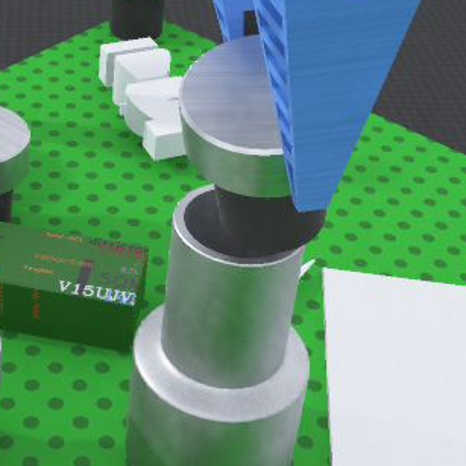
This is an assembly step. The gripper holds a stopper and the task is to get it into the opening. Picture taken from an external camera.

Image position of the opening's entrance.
[240, 221]

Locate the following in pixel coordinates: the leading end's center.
[272, 211]

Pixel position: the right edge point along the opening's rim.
[296, 231]

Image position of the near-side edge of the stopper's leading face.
[268, 252]

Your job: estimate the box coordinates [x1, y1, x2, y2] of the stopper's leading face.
[219, 172, 325, 252]

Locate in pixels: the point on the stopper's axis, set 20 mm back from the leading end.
[269, 160]

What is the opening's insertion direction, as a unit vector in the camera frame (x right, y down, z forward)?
[-0.05, 0.85, 0.52]

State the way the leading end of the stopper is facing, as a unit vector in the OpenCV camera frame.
[0.14, 0.73, 0.67]

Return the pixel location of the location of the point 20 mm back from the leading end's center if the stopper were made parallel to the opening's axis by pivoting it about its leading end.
[282, 150]

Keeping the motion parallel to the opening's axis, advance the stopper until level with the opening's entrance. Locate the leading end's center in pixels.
[269, 227]

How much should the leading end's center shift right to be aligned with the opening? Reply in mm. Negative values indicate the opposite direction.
-8.3

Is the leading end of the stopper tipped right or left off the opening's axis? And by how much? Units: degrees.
8° right

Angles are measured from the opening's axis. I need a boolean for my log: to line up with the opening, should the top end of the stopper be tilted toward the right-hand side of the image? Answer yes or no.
yes

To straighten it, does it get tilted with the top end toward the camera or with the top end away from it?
Top away

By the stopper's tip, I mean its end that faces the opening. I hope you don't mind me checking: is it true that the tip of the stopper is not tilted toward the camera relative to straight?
Yes

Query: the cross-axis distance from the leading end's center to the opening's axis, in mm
8.3
